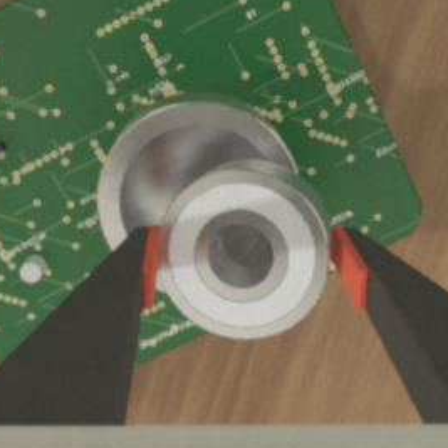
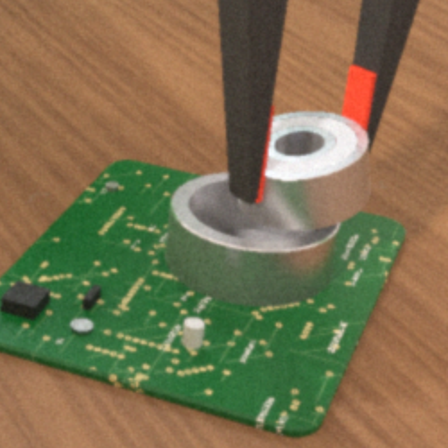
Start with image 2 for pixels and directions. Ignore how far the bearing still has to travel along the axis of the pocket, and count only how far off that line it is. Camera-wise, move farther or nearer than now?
Nearer

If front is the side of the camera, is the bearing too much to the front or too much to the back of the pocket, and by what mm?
Too much to the back, 4.3 mm.

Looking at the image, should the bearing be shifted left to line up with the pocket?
Yes

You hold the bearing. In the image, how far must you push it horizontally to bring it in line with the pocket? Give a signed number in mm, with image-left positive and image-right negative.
+11.7 mm

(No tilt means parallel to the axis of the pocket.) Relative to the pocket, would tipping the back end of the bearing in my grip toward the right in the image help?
Yes

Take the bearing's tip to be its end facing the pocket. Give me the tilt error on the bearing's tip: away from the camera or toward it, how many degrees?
Away from the camera, 7°

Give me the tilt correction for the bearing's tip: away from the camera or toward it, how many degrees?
Toward the camera, 7°

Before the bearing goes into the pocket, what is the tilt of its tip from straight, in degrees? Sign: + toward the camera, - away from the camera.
-7°
